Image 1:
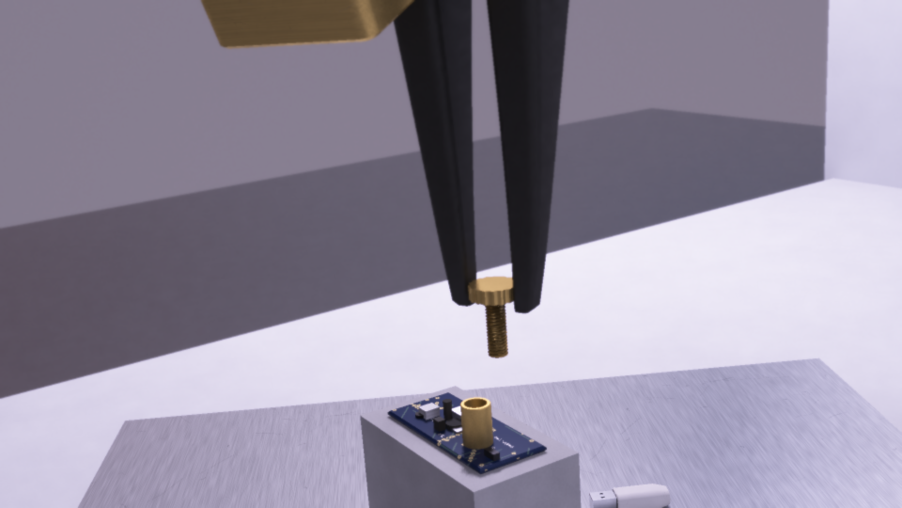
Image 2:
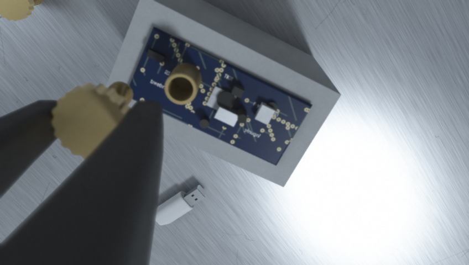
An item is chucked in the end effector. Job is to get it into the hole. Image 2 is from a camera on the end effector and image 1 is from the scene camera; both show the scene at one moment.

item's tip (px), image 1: (498, 354)
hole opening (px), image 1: (475, 403)
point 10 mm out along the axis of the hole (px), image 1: (473, 379)
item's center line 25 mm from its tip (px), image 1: (494, 291)
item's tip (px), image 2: (120, 93)
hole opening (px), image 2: (180, 89)
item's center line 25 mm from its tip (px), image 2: (93, 121)
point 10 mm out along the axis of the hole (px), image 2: (176, 97)
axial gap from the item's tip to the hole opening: 24.5 mm
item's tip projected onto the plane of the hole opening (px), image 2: (139, 74)
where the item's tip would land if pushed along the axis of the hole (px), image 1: (501, 414)
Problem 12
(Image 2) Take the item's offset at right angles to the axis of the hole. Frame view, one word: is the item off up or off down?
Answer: up
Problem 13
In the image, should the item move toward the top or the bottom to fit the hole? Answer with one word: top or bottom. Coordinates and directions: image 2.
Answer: bottom
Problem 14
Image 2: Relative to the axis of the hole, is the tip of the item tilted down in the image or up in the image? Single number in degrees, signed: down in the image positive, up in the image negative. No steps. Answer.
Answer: 0
